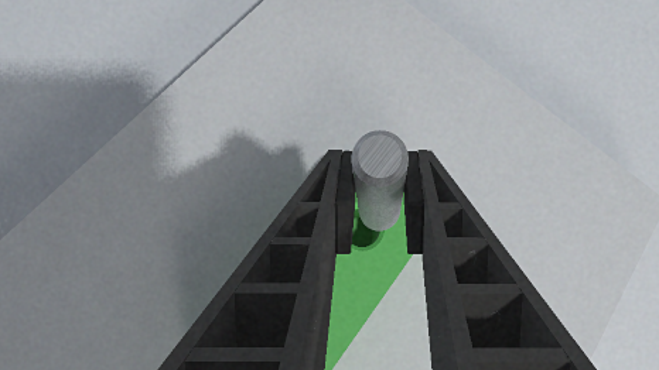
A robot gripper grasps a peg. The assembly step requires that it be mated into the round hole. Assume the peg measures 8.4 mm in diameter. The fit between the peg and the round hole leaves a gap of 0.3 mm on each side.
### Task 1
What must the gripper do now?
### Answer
Tilt the peg's top 9° to the right, pivoting on its lower end. Move the peg 1 mm toward the top of the picture. Then push it straight in.
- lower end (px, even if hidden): [379, 209]
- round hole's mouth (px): [362, 226]
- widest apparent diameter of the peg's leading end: 32 px
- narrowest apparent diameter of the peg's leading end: 31 px
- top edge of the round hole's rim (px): [363, 207]
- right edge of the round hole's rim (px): [381, 227]
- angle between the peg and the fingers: 41°
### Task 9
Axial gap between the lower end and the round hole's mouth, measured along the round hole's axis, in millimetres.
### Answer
Unclear from nearly end-on: probably 16 to 32 mm. A look from the side would help.
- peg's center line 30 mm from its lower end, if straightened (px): [408, 174]
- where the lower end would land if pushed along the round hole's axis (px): [362, 230]
